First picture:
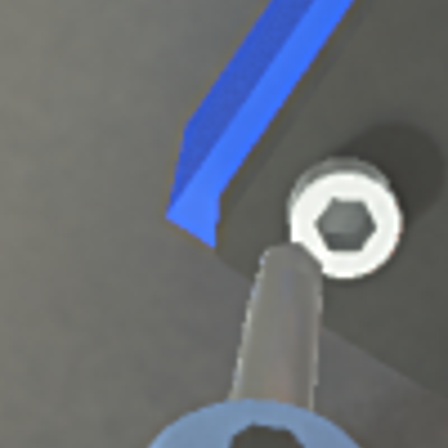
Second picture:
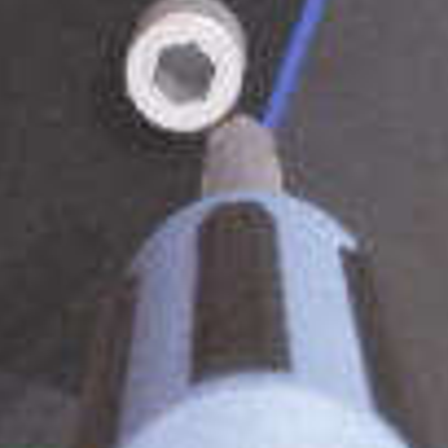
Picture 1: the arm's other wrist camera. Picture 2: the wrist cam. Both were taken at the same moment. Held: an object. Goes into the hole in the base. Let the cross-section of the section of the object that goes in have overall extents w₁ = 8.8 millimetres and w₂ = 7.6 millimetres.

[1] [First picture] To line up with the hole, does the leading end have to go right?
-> yes

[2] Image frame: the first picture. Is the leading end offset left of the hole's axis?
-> yes

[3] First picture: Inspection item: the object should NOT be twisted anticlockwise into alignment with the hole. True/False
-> True

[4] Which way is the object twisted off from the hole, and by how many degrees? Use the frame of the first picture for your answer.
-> Counterclockwise, 18°

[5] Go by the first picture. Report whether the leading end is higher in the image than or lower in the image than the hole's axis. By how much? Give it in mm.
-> 1.4 mm higher

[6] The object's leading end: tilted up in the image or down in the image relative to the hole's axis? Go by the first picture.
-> up

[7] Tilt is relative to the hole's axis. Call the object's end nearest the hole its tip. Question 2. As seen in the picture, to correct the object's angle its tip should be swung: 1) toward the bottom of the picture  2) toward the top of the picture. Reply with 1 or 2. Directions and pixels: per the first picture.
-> 1

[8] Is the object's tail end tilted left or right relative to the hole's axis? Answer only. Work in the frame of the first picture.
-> left

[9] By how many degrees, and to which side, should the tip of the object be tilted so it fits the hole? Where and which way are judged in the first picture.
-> 4° to the left
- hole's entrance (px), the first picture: (346, 225)
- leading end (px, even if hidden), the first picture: (290, 269)
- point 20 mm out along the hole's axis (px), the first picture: (354, 264)
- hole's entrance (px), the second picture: (183, 73)
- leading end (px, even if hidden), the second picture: (240, 149)
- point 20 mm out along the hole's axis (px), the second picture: (172, 132)
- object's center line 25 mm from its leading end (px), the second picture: (243, 214)
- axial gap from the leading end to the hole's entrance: 27.0 mm
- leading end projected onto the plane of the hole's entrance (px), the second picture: (247, 68)
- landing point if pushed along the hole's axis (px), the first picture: (286, 216)
